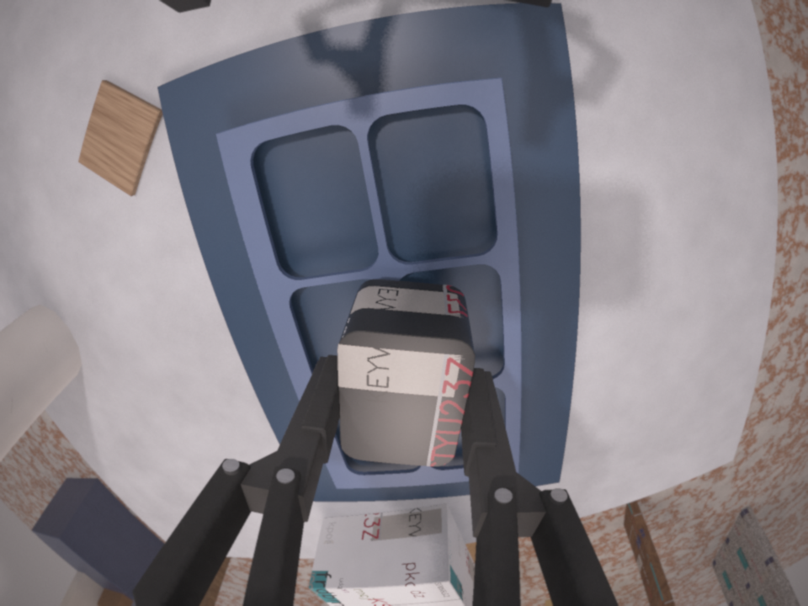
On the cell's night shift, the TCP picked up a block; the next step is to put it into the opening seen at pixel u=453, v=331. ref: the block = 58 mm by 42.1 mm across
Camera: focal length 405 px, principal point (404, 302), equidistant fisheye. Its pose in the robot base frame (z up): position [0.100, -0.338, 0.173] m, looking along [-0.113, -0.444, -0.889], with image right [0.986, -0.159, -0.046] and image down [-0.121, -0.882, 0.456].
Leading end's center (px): (407, 346)
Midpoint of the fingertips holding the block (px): (404, 379)
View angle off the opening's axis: 31 deg
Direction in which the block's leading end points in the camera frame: [0.06, -0.46, 0.89]
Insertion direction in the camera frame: [0.05, -0.46, 0.89]
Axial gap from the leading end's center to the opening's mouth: 15.3 mm
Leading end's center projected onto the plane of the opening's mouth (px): (408, 327)

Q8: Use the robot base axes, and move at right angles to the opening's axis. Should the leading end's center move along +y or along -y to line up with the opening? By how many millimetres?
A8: -y, 4.8 mm

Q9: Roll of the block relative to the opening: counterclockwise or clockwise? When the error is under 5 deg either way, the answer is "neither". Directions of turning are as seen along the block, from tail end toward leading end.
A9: Clockwise

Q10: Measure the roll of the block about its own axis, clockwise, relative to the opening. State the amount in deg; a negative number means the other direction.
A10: 13

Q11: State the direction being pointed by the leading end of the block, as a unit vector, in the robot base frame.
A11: [0.01, 0.00, -1.00]

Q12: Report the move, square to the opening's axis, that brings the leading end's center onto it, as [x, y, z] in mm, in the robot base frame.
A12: [19.5, -4.8, 0.0]

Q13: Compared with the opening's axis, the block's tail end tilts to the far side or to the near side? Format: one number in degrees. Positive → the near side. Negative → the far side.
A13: 0

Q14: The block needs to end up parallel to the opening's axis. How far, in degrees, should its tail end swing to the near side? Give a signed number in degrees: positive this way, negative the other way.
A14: 0

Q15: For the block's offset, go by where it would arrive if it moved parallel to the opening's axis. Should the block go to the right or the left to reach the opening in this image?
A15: The right

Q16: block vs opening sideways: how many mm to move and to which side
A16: 19.9 mm, right

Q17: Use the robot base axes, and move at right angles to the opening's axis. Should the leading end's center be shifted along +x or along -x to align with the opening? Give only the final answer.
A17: +x

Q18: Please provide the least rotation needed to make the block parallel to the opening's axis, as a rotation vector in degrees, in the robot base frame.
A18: [0, 1, 0]

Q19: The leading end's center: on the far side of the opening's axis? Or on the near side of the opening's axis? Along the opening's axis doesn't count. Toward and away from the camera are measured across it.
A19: Near side
